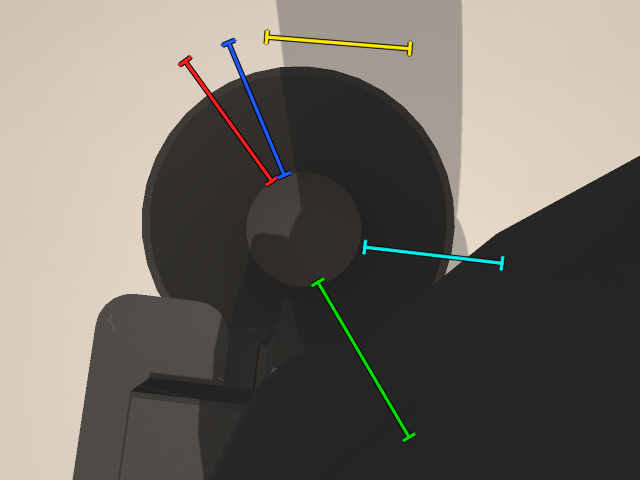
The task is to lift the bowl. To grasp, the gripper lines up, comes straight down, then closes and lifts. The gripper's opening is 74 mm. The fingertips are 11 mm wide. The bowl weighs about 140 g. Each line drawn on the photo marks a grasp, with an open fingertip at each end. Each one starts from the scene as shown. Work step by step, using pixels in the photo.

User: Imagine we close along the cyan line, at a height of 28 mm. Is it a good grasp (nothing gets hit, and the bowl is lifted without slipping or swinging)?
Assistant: Open fingertips: (364, 247) and (501, 263)
Way in: clear.
The fingers overlap it by 32 mm from their tips.
Width at the pads: 22 mm
Once gripped, the pads press on it about 20° from head-on.
Weight: about 140 g
Center of mass: (301, 225), 59 mm horizontally from the middle of where it's gripped
That's more twist than the pads can resist.
Answer: No.

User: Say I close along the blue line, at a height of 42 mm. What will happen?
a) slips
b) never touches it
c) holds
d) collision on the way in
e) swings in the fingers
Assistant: Open fingertips: (228, 42) and (284, 175)
Way in: clear.
The fingers overlap it by 18 mm from their tips.
Width at the pads: 13 mm
Once gripped, the pads press on it about 15° from head-on.
Weight: about 140 g
Center of mass: (301, 225), 64 mm horizontally from the middle of where it's gripped
That's more twist than the pads can resist.
Answer: e
